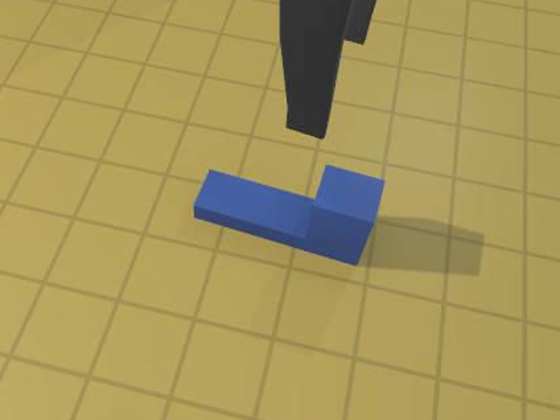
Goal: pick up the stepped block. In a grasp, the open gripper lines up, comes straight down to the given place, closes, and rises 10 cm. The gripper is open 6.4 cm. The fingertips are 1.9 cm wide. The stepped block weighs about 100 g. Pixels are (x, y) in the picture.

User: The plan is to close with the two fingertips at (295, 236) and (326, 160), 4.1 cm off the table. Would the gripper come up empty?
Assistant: No.
